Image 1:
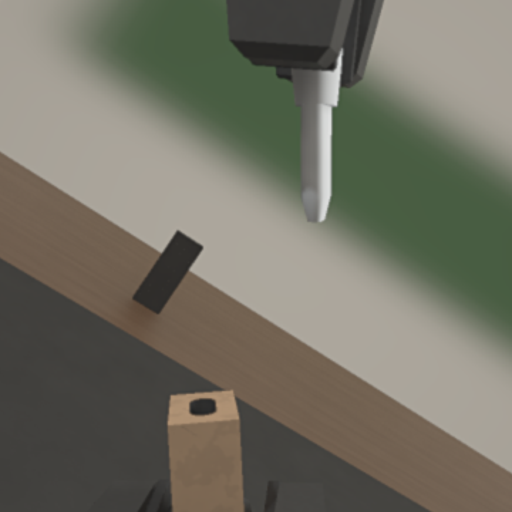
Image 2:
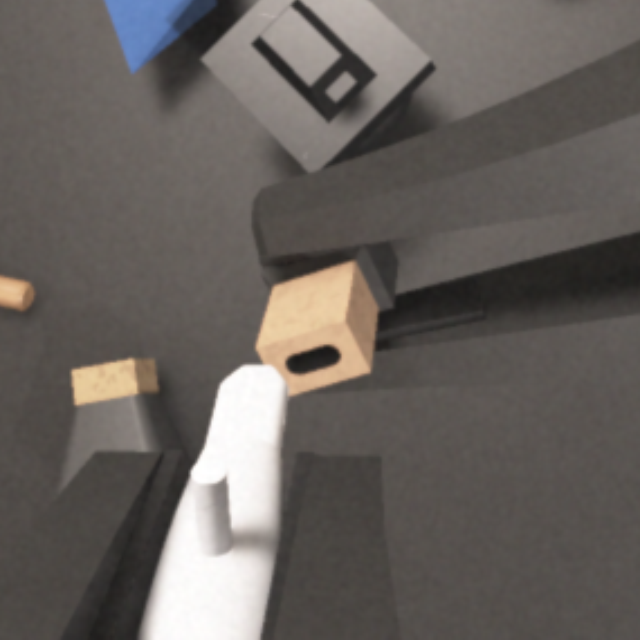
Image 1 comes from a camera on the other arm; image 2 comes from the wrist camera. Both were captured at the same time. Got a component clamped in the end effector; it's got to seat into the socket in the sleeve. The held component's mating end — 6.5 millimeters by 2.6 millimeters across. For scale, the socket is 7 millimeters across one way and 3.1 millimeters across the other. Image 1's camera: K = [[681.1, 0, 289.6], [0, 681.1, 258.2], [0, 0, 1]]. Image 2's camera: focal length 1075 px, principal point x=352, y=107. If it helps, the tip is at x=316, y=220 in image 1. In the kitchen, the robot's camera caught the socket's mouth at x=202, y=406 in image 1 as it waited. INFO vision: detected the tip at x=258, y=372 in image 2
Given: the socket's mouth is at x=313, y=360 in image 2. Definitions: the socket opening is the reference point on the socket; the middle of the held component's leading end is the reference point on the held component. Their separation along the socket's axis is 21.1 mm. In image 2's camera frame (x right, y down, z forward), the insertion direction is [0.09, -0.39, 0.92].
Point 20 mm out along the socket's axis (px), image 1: x=193, y=234
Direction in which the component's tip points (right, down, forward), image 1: [0.01, 0.99, 0.16]
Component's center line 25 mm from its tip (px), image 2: x=220, y=566
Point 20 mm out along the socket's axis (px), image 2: x=288, y=479
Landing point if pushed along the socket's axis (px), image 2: x=289, y=258
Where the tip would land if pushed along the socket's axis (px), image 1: x=323, y=404

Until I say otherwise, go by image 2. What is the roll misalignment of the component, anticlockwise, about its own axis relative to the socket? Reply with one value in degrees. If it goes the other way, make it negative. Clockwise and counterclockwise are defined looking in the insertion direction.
-21.7

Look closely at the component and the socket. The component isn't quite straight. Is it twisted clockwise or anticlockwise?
clockwise

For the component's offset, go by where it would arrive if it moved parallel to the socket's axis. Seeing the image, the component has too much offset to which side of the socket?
The left

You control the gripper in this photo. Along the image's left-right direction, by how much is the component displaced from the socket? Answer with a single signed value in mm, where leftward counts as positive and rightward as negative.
+5.4 mm

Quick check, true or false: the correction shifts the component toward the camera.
False

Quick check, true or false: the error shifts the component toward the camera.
True

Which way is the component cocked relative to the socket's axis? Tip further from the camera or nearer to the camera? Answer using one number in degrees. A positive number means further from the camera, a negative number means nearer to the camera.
3.8

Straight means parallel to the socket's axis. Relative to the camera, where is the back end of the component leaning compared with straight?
Toward the camera

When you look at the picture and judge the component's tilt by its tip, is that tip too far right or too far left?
The tip is too far left.

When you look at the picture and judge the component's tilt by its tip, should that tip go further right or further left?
The tip should go further right.

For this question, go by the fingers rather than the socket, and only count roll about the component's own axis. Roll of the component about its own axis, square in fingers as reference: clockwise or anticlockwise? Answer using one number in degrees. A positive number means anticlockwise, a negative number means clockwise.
0.1

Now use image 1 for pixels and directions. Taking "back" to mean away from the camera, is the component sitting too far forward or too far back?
too far forward

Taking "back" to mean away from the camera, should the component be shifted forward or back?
back

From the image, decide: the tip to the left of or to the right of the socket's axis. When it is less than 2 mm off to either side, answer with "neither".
Right
